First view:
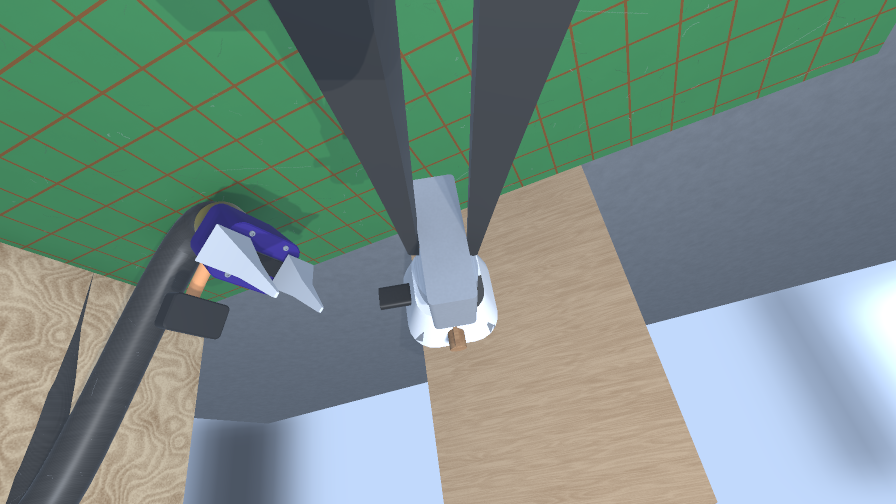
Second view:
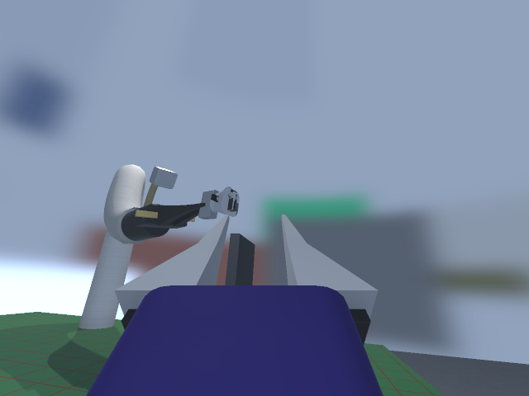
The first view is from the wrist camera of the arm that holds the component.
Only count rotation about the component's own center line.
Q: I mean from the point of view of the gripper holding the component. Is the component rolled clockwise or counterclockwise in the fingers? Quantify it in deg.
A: counterclockwise, 10 deg

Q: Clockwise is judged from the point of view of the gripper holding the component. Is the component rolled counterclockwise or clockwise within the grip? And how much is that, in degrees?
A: counterclockwise, 10 deg

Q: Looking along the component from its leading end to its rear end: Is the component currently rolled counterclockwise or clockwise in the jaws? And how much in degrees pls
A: clockwise, 10 deg
